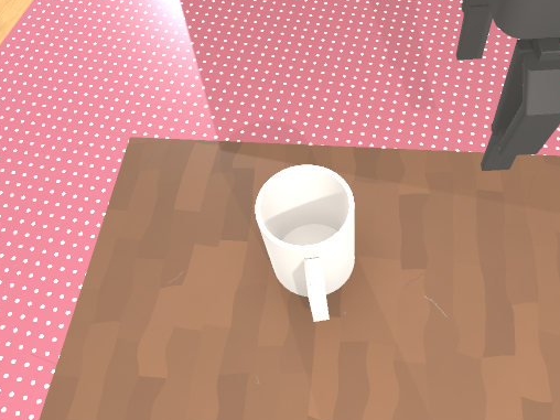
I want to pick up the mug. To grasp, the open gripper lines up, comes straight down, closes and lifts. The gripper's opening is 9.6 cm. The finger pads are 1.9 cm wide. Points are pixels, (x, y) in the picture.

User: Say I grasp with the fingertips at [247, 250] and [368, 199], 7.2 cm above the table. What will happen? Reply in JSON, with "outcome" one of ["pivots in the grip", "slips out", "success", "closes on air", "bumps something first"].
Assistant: {"outcome": "success"}
